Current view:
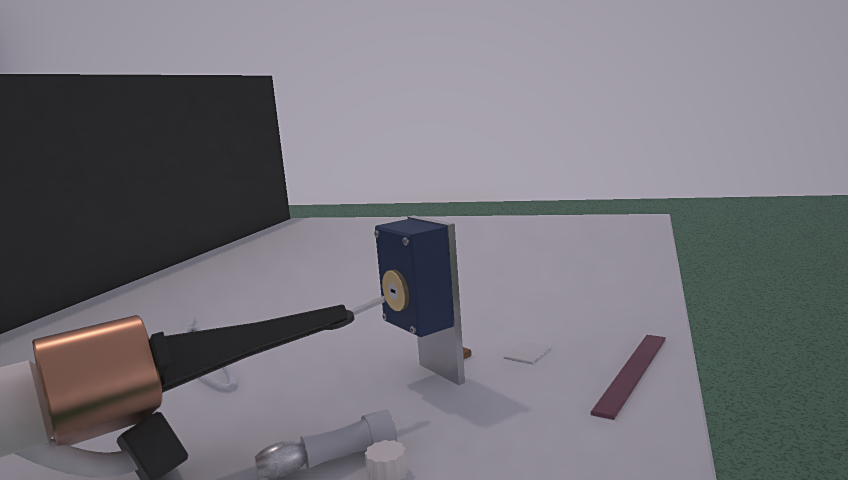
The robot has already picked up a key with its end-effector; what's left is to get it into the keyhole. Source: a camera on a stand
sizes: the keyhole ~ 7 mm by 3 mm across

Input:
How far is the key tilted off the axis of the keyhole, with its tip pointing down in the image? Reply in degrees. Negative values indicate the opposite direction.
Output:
-7
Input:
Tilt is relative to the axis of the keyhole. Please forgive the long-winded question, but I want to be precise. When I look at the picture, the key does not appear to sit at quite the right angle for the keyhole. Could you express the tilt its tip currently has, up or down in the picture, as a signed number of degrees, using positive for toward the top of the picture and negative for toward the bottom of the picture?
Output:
+7°
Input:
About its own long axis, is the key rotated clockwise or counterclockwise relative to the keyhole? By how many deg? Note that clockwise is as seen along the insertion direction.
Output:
Hard to tell from this view: probably between 27 degrees clockwise and 23 degrees counterclockwise. I'd look again from closer, or from another side.
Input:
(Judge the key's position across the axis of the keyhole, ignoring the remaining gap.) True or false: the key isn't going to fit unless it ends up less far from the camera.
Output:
False
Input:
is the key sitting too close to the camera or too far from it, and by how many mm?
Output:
too close to the camera, 13.3 mm
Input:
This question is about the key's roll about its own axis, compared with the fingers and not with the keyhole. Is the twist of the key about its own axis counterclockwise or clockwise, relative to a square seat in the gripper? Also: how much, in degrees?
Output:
Can't tell exactly from this view: probably between 47 degrees clockwise and 3 degrees counterclockwise. I'd look again from closer, or from another side.
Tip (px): [384, 298]
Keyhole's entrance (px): [393, 291]
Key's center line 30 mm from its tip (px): [349, 313]
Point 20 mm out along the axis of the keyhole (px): [370, 297]
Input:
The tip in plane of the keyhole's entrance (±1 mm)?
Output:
No
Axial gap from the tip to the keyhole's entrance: 15.6 mm
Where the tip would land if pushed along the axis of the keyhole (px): [402, 293]
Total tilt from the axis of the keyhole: 7 degrees
